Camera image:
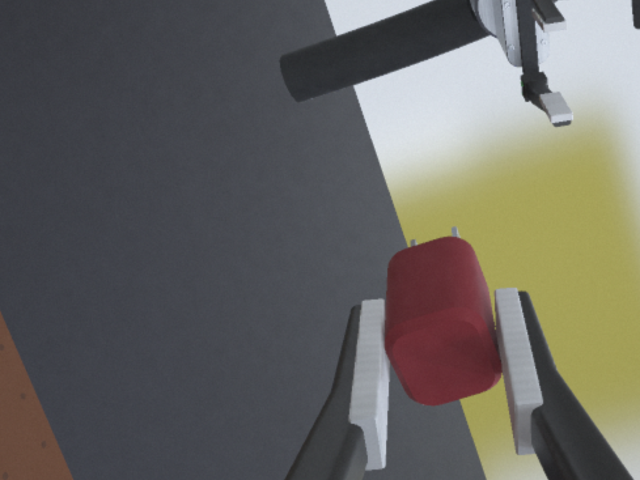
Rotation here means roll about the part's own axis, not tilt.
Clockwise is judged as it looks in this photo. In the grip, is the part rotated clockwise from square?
No

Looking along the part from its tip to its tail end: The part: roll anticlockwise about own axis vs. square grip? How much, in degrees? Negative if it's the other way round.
-14.6

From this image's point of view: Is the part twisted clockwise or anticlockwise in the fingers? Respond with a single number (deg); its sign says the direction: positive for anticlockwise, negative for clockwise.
14.6

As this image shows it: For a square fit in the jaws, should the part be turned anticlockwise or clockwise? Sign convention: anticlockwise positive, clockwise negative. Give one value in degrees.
-14.6
